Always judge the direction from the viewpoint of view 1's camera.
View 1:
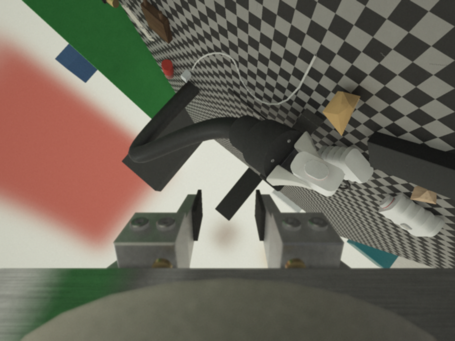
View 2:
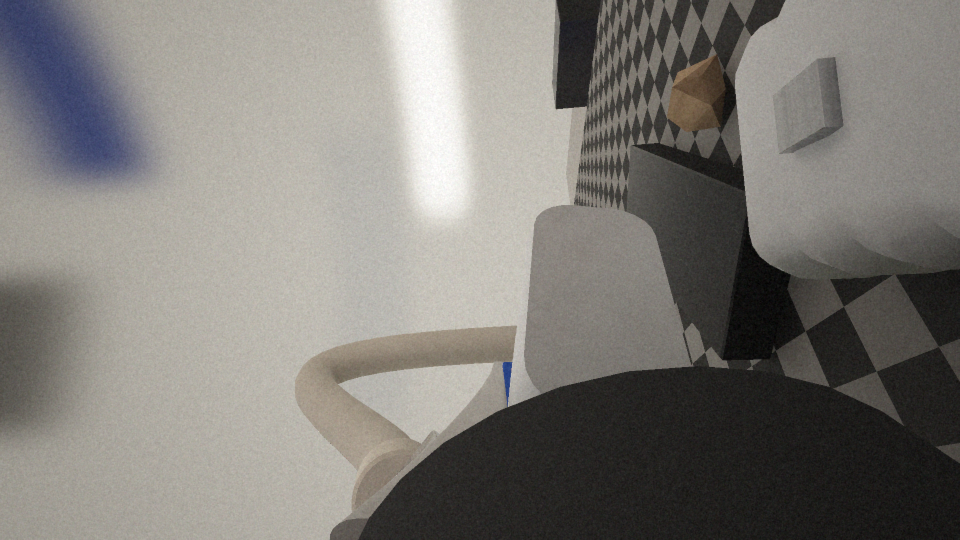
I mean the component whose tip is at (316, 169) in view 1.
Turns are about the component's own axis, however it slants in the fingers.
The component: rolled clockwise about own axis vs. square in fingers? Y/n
no

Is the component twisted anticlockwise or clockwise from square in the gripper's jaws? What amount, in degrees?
8 degrees anticlockwise
